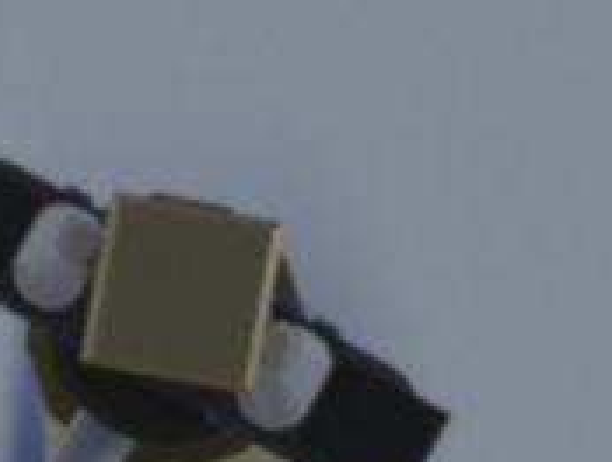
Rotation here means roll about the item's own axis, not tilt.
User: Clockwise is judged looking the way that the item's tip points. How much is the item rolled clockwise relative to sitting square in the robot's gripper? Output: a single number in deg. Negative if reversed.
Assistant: 18

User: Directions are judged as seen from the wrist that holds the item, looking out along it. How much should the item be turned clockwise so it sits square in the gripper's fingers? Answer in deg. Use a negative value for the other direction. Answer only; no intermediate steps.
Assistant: -18

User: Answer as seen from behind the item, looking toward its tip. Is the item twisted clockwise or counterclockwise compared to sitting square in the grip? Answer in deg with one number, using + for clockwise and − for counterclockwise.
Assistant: 18

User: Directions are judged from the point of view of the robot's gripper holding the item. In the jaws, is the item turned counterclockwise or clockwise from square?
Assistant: Clockwise
